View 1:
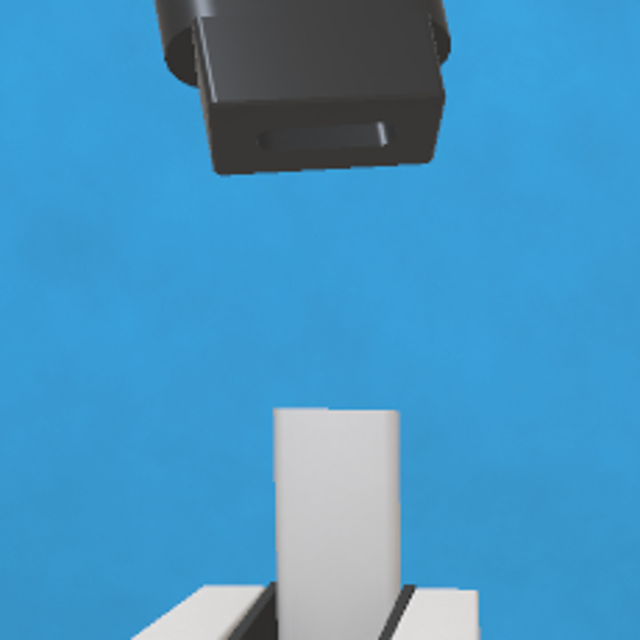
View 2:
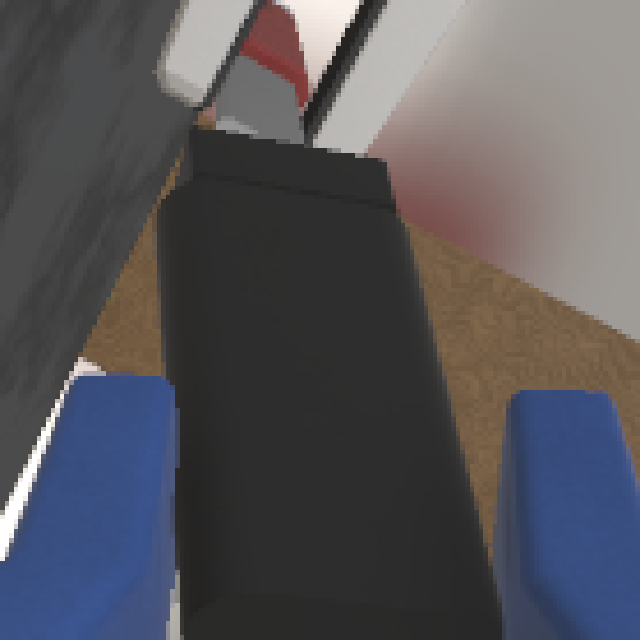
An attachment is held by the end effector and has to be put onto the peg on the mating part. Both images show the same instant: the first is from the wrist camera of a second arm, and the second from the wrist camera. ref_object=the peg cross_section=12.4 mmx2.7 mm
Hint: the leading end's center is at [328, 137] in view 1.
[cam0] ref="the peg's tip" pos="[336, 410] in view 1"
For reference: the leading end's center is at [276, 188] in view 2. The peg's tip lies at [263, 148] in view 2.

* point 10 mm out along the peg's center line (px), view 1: [335, 306]
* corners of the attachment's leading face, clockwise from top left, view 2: [189, 122], [388, 158], [357, 249], [165, 217]
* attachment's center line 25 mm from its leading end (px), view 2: [299, 336]
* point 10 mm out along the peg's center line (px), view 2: [264, 168]
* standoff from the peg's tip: 25 mm
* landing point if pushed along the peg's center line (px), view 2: [270, 136]
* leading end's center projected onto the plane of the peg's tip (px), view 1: [332, 409]
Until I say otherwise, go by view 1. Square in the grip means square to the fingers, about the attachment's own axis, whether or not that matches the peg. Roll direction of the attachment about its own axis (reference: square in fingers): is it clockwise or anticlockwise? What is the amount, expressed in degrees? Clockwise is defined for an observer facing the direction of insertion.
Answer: 14° clockwise
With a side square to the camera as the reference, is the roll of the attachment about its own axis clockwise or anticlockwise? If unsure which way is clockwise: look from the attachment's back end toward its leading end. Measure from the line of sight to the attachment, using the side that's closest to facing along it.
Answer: anticlockwise
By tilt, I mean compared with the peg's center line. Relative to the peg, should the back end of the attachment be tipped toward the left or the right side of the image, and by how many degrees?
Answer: Toward the right side, 9 degrees
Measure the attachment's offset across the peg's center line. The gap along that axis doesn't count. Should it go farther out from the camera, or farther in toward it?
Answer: Farther out from the camera, 2 mm.
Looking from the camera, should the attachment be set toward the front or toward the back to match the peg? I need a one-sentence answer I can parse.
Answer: It should be set toward the back.
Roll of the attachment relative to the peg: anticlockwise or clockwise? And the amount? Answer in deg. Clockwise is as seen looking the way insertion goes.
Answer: 16° anticlockwise
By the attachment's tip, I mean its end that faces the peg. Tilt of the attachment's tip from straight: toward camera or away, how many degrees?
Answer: Toward, 18°
